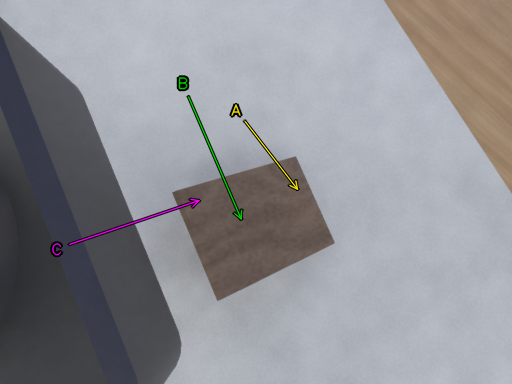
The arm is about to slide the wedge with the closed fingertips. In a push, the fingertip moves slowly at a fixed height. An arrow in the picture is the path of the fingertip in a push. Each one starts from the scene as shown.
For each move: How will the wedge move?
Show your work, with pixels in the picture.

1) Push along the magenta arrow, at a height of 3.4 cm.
Center of mass: (244, 228)
Path: (69, 244) to (198, 200)
Looking along the push, its line passes 1.4 cm left of the center of mass.
Pushing on the left turns it clockwise.
Answer: It slides, and turns clockwise by about 15° (seen from above).

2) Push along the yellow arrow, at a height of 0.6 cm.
Center of mass: (244, 228)
Path: (244, 121) to (297, 189)
Looking along the push, its line passes 2.8 cm left of the center of mass.
Pushing on the left turns it clockwise.
Answer: It slides, and turns clockwise by about 30° (seen from above).
